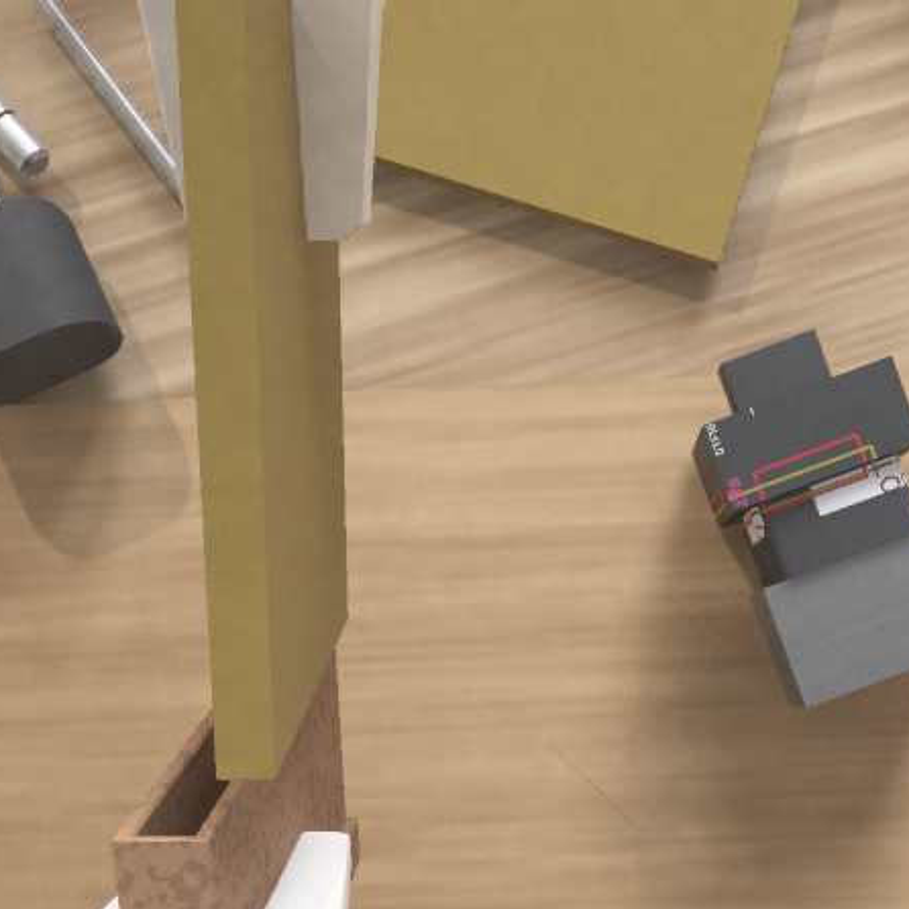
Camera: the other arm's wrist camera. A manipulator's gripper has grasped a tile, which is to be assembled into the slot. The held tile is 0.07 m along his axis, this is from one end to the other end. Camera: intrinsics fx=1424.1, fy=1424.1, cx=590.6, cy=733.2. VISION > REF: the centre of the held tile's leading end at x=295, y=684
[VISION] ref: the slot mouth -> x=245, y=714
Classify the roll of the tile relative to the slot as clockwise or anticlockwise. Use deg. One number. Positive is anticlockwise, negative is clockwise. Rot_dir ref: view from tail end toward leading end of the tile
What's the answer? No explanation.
3

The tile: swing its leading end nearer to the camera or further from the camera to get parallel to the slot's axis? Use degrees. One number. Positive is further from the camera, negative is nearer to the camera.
3

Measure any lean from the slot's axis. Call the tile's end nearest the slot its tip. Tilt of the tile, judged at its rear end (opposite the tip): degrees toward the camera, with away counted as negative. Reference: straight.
-3°

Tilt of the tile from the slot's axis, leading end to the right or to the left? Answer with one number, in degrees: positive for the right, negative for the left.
-2

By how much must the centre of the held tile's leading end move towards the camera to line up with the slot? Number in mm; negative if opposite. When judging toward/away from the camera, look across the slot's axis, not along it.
-3.2

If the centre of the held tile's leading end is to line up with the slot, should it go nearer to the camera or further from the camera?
further

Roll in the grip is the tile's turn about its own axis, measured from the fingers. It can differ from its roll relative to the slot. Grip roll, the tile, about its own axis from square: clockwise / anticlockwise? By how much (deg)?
anticlockwise, 3°

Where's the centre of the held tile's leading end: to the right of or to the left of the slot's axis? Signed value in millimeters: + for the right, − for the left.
5.9

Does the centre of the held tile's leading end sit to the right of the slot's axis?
yes

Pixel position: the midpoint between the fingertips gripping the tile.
x=280, y=239

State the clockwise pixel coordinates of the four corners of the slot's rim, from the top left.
x=280, y=633, x=321, y=633, x=194, y=834, x=132, y=834

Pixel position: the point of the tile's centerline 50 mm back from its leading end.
x=278, y=217

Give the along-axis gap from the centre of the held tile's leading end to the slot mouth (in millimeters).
4.3 mm

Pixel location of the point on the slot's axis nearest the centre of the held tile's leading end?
x=242, y=679

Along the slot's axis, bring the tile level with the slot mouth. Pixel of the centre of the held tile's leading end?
x=298, y=719

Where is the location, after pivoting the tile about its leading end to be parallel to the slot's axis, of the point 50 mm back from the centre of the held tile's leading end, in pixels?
x=262, y=217
